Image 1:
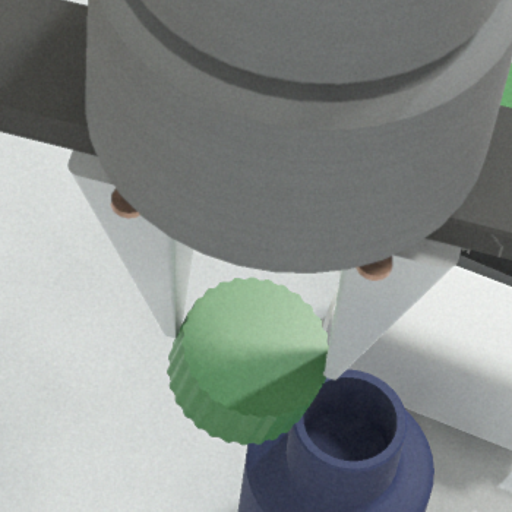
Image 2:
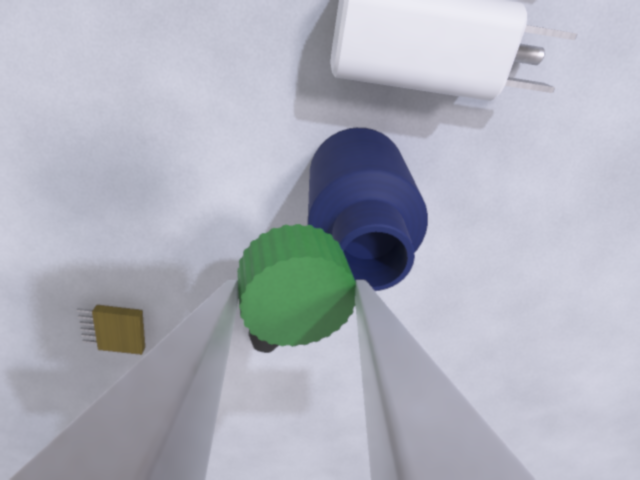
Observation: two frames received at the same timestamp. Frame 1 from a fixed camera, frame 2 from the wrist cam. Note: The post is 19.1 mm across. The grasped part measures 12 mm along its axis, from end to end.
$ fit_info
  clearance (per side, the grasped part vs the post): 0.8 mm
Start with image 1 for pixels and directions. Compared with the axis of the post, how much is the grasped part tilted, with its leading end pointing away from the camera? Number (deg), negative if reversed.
4
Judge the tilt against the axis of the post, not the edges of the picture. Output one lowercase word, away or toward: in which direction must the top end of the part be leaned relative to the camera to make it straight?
away
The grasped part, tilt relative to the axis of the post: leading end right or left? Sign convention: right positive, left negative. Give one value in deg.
-10
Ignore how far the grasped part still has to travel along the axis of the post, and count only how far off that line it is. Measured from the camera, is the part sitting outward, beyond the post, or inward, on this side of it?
Outward
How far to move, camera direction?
1.9 mm toward the camera.
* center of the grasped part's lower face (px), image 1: (239, 375)
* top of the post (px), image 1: (350, 418)
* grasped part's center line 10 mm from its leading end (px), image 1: (253, 350)
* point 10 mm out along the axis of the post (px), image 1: (356, 389)
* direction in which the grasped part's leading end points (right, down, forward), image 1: [-0.21, 0.49, 0.85]
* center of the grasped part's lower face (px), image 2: (292, 269)
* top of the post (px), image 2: (374, 260)
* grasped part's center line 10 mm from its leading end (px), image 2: (298, 298)
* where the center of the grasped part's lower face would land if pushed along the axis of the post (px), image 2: (292, 259)
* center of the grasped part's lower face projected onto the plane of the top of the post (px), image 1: (238, 387)
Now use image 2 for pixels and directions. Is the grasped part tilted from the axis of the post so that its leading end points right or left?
left
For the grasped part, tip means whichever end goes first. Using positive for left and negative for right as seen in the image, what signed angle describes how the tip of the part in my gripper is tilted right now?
10°
